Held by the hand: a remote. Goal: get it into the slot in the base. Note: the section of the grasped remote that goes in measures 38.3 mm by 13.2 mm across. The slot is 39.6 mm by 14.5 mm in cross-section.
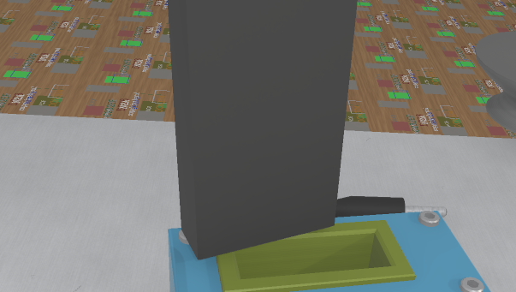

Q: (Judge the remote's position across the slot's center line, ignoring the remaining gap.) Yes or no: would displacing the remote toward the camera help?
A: Yes
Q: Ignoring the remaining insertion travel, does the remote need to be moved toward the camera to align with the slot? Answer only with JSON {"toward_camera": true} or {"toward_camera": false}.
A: {"toward_camera": true}
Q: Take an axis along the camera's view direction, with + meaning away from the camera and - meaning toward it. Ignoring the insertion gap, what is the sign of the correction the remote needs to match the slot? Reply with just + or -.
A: -
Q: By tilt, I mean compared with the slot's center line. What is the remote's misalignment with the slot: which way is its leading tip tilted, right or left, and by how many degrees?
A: Right, 2 degrees
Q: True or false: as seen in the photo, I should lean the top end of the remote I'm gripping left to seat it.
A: False
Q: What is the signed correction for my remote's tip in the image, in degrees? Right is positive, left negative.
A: -2°
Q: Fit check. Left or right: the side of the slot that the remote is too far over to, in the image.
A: Left
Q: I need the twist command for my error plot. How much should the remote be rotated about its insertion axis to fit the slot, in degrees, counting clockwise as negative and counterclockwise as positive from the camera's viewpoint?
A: -13°
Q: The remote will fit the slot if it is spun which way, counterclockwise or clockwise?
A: clockwise
